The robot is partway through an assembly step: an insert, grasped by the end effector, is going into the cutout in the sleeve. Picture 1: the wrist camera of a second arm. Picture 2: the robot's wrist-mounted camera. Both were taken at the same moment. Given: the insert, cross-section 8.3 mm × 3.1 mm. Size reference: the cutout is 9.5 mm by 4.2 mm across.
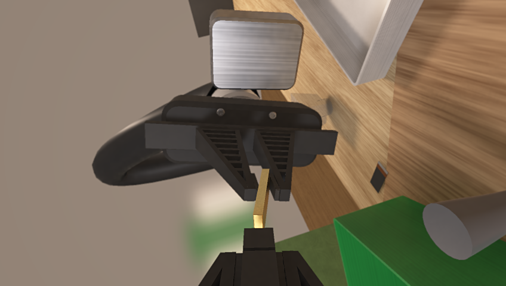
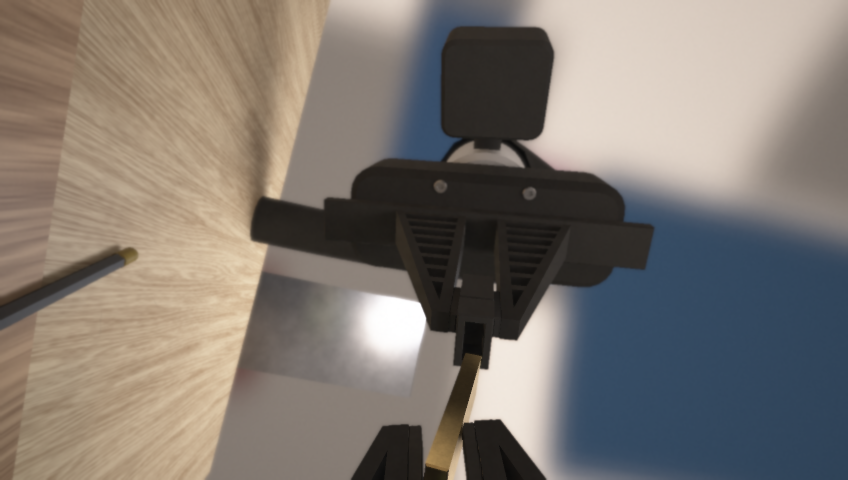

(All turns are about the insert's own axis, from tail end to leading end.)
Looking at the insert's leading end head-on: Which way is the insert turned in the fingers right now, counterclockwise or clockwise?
counterclockwise
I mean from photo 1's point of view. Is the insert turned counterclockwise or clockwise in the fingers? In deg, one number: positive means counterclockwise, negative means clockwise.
+9
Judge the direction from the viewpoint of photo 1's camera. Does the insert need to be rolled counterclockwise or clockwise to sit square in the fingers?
clockwise
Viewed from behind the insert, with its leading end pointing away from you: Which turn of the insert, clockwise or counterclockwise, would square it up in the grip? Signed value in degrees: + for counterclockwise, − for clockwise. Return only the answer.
+9
